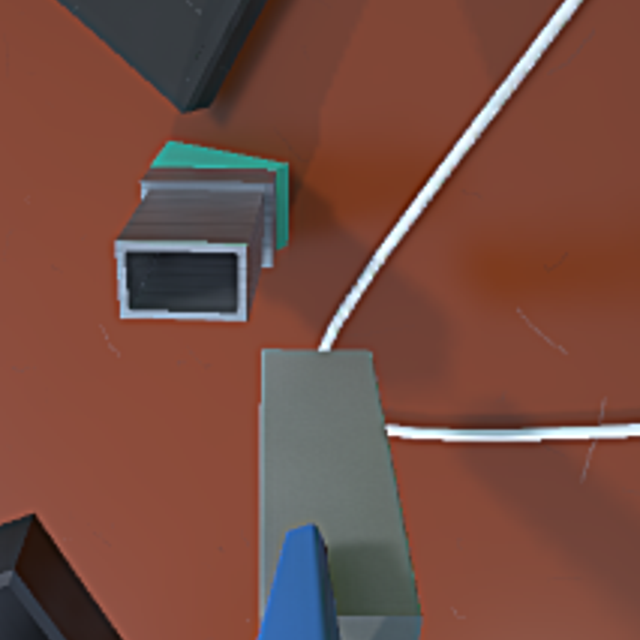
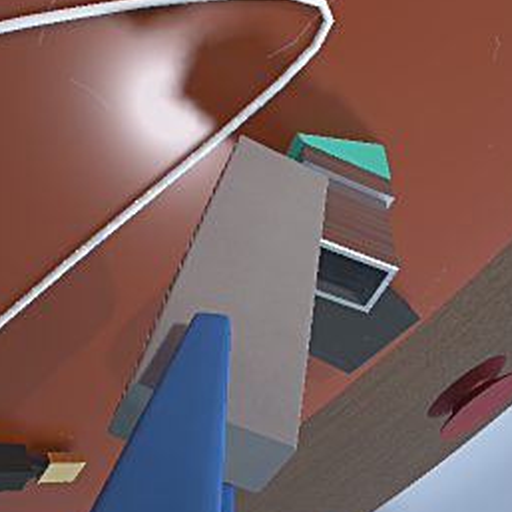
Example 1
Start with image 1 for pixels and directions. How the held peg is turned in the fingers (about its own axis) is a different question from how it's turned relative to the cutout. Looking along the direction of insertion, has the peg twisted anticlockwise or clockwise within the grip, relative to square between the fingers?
clockwise
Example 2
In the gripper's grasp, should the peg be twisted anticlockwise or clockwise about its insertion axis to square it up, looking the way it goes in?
Anticlockwise
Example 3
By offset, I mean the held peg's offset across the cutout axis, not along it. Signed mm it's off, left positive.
-31.1 mm
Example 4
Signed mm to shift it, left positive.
31.1 mm
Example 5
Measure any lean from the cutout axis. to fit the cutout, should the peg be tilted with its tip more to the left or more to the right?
right
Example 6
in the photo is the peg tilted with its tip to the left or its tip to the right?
left
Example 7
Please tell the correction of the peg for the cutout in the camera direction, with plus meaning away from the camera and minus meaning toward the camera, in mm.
-13.9 mm
